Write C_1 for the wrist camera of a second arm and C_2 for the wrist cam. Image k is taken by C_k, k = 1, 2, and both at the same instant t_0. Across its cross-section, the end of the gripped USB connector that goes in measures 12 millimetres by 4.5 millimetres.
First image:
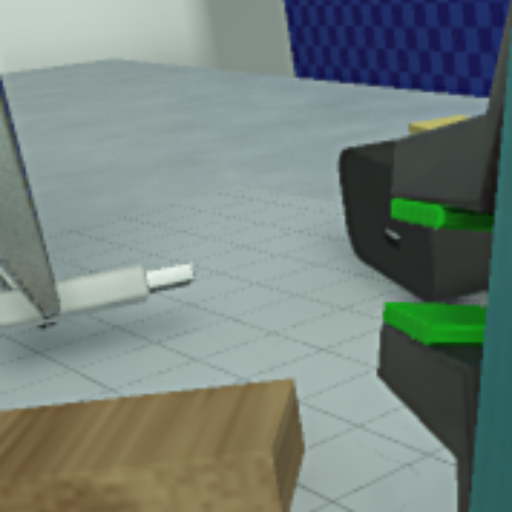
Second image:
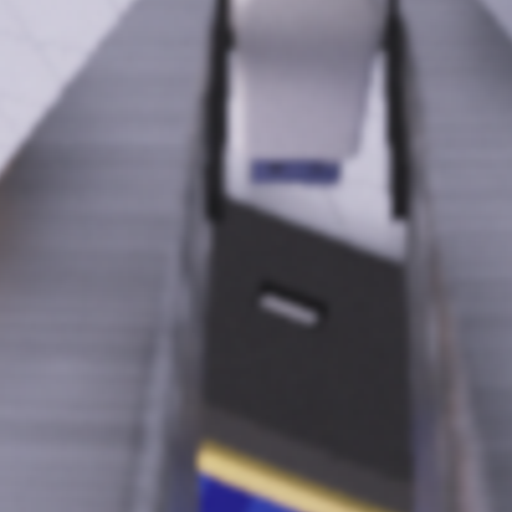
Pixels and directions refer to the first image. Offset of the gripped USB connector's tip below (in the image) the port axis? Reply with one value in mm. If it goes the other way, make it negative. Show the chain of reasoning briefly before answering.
Leading end at [190, 274], port at [390, 237]
Gap along the axis ≈ 57.5 mm
Pushed straight in, it lands at [391, 232]
Its miss has a component of 4.9 px toward the top of the picture
Scale that way ≈ 3.46 px/mm
Offset = 4.9 / 3.46 = 1.4 mm
Final answer: -1.4
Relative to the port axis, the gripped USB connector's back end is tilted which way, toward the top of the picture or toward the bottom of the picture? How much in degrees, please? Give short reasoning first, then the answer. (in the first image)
Leading end at [190, 274]
30 mm back along its center line: [73, 298]
If it were straight, that would be at [73, 298]
The difference has a component of 0.0 px toward the top of the picture
At about 3.88 px/mm, that's 0.0 / 3.88 = 0.0 mm
Its back end leans asin(0.0 / 30) = 0° that way
Final answer: 0°
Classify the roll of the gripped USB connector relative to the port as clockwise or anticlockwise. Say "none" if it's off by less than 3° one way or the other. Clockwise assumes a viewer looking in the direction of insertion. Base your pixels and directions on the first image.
Anticlockwise
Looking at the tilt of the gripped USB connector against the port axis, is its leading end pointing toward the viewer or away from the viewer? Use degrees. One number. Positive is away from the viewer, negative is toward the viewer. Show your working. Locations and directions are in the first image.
If it were straight, the gripped USB connector would be seen about 82° from end-on
It's seen about 82° from end-on
Its back end leans 82 - 82 = 0°
Final answer: 0
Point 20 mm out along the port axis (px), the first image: [324, 251]
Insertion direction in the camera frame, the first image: [0.90, -0.20, 0.39]
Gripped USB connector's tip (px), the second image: [294, 170]
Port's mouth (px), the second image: [291, 303]
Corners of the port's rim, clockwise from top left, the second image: [263, 278], [330, 304], [319, 329], [251, 302]
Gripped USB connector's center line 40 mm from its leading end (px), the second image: [308, 9]
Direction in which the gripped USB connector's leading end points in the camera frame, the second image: [-0.04, 0.53, 0.85]
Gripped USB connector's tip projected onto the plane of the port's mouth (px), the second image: [283, 310]
